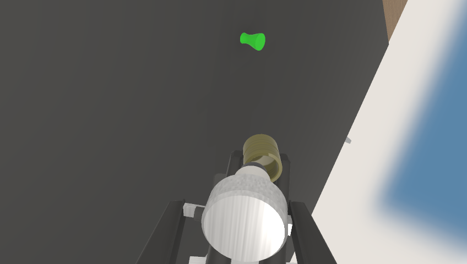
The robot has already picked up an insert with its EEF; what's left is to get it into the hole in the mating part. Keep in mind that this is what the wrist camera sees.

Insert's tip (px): [253, 173]
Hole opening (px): [262, 169]
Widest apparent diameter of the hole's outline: 31 px
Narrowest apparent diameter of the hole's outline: 25 px
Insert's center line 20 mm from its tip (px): [249, 194]
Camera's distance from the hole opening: 16.6 cm
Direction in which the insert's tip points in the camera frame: [0.15, -0.36, 0.92]
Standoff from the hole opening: 3.2 mm
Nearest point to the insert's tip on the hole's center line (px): [263, 172]
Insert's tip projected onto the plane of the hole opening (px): [253, 170]
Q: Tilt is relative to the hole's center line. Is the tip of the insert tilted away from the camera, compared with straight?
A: Yes
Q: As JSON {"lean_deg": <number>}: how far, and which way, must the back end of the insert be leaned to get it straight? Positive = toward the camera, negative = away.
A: {"lean_deg": -6}
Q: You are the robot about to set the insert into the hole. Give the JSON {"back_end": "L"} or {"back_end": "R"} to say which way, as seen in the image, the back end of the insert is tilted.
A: {"back_end": "L"}
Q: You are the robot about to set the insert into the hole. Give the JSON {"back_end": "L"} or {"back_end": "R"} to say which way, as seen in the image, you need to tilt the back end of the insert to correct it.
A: {"back_end": "R"}
